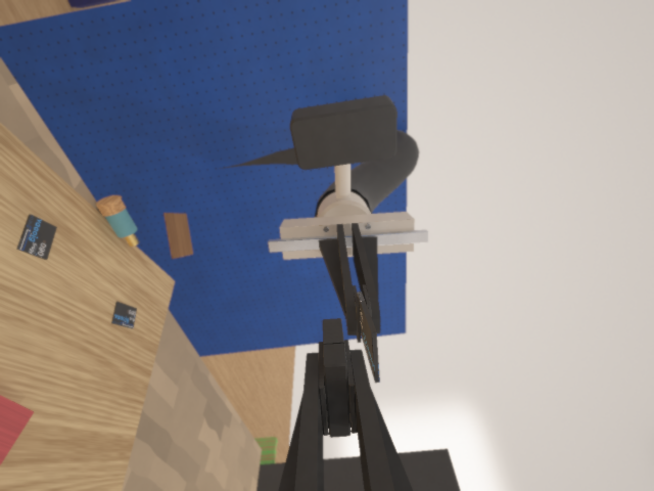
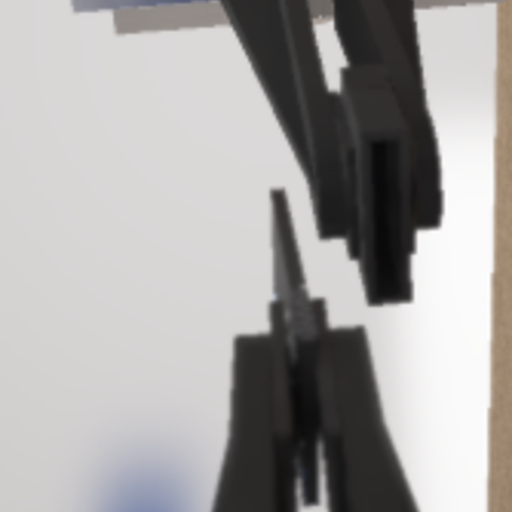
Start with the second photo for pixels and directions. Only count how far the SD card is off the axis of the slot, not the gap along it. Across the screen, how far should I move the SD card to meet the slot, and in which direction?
16.2 mm to the right
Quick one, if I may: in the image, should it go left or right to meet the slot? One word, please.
right
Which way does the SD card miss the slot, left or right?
left
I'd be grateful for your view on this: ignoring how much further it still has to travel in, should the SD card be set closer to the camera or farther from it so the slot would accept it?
closer
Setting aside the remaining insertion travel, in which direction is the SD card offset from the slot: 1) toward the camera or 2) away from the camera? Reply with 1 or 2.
2
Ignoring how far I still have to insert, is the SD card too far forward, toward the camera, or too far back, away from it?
It's too far back.
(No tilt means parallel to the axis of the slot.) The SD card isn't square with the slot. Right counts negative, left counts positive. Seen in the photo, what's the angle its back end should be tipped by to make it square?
3°
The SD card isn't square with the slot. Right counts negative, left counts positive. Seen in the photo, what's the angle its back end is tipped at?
-3°
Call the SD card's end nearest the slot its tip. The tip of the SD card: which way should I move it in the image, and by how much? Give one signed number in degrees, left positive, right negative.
-3°
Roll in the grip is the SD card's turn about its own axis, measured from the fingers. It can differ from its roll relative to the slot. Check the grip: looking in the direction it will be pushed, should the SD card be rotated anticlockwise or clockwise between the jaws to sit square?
It should be rotated anticlockwise between the jaws.
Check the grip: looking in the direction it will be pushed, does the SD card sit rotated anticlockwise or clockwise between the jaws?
It sits rotated clockwise between the jaws.
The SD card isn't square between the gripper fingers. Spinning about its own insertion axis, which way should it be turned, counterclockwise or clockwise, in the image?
counterclockwise
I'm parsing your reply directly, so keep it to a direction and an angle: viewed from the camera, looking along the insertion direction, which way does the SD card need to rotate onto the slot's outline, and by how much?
counterclockwise 3°
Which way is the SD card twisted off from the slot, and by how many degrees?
Clockwise, 3°
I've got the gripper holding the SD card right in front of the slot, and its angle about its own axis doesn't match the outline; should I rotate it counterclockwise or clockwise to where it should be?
Rotate it 3° counterclockwise.
